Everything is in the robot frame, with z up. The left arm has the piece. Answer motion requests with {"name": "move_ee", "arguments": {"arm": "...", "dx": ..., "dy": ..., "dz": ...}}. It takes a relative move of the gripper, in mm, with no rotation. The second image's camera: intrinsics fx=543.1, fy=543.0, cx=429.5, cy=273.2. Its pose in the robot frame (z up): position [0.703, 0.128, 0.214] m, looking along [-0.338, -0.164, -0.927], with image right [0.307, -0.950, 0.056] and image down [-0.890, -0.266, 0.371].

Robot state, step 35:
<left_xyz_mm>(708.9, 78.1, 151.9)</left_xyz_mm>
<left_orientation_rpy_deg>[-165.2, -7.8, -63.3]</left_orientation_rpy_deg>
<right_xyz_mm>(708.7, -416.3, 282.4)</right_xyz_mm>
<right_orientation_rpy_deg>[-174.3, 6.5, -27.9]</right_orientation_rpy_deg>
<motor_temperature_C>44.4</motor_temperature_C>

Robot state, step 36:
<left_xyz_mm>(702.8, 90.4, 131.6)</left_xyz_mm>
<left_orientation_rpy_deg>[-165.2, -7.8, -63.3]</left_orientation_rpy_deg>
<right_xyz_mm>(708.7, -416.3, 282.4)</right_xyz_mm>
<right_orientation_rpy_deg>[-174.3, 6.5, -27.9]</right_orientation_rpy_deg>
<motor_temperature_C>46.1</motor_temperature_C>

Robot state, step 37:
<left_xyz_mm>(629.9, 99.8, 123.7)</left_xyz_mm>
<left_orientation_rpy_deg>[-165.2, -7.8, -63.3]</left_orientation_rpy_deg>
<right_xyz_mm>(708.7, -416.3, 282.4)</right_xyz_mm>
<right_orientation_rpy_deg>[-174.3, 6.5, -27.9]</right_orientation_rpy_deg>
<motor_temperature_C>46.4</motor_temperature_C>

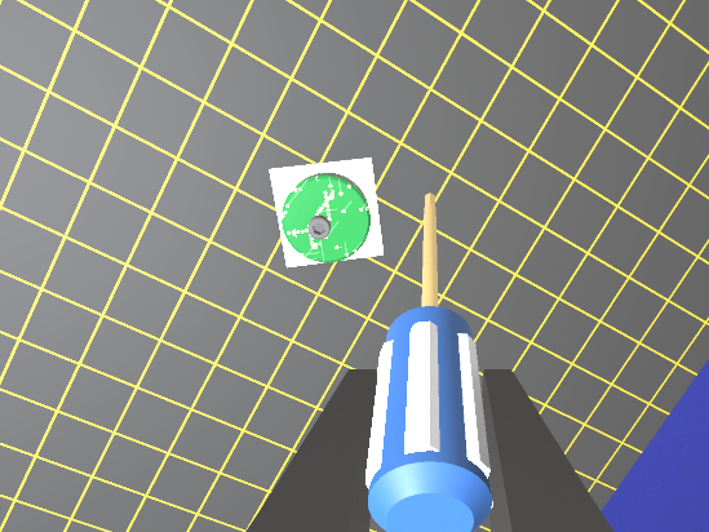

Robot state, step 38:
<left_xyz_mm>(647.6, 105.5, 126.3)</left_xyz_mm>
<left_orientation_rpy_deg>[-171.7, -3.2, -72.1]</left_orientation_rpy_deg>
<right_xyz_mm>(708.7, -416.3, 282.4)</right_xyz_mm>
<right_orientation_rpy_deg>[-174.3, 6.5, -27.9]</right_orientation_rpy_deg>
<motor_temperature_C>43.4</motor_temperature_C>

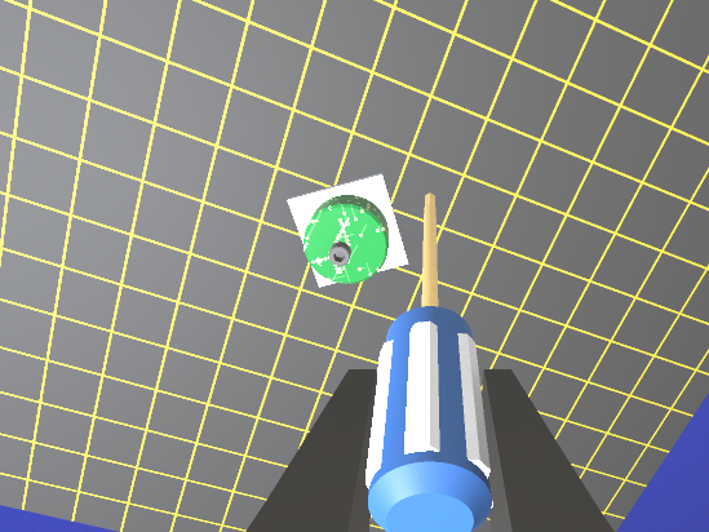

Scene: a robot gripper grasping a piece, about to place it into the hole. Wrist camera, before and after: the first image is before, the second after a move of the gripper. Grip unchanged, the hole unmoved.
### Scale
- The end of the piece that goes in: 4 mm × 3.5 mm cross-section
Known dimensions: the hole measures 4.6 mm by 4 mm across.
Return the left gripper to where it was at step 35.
{"name": "move_ee", "arguments": {"arm": "left", "dx": 61.3, "dy": -27.4, "dz": 25.6}}
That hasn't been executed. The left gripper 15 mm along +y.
{"name": "move_ee", "arguments": {"arm": "left", "dx": 0.0, "dy": 15.0, "dz": 0.0}}
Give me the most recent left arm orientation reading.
[-171.7, -3.2, -72.1]
